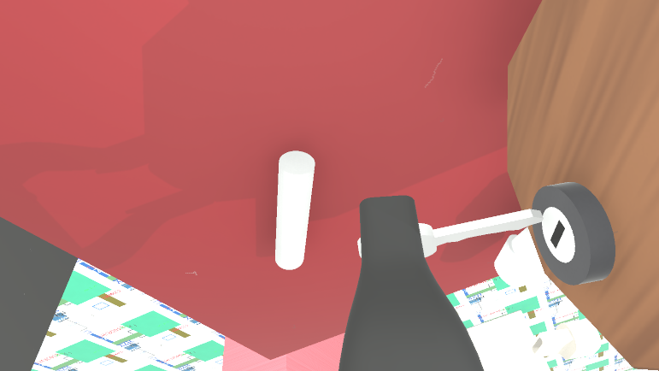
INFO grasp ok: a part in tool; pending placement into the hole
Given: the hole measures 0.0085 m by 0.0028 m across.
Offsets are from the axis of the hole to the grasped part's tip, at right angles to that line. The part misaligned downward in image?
No

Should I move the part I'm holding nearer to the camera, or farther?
I should move it nearer.

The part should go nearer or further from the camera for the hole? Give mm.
Nearer, 2.8 mm.

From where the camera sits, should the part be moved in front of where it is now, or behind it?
in front

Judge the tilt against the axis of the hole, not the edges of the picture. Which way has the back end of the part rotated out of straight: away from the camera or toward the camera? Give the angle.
Away from the camera, 11°

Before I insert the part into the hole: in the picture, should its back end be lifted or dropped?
Lifted
